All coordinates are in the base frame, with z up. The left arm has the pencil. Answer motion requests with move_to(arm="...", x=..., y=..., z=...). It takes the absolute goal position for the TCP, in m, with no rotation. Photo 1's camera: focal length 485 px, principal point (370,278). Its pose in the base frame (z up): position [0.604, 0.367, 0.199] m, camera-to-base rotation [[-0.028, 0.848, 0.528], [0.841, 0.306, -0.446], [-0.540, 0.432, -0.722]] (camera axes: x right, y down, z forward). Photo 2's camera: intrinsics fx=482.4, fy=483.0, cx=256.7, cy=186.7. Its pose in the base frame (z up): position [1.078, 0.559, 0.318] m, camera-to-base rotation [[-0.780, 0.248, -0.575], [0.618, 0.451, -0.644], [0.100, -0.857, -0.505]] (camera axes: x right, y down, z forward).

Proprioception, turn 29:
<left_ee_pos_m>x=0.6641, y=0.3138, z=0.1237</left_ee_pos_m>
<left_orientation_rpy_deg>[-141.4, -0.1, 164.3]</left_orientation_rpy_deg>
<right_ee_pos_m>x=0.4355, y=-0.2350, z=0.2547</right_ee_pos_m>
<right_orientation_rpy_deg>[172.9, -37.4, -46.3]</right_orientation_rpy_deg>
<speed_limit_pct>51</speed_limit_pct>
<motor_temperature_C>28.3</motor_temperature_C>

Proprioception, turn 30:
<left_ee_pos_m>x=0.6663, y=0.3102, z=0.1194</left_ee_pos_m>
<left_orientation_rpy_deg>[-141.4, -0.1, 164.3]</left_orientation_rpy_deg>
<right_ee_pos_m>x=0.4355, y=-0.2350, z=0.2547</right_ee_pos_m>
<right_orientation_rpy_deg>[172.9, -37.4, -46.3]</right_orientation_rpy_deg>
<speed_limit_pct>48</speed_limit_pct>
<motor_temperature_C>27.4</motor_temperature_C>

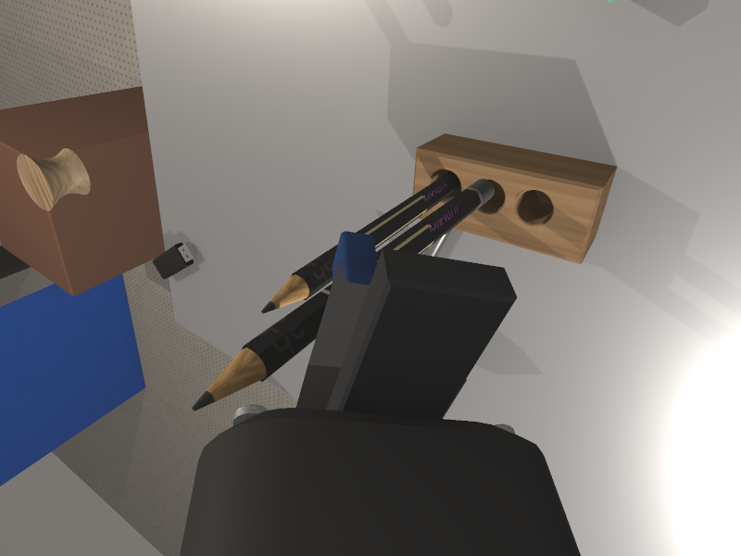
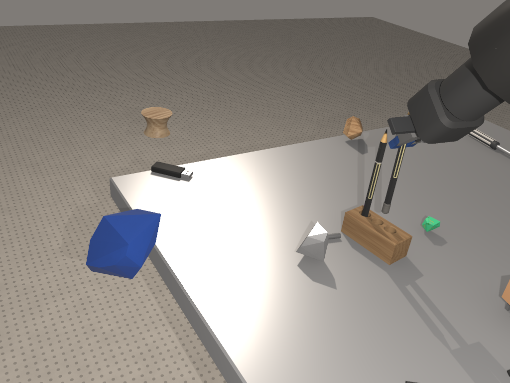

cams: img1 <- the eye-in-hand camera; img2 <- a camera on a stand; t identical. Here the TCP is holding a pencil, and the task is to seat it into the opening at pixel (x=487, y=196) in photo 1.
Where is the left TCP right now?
x=0.6663, y=0.3102, z=0.1194
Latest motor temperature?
27.4 C
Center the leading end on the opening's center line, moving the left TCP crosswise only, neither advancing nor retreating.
move_to(arm="left", x=0.6732, y=0.3084, z=0.1194)
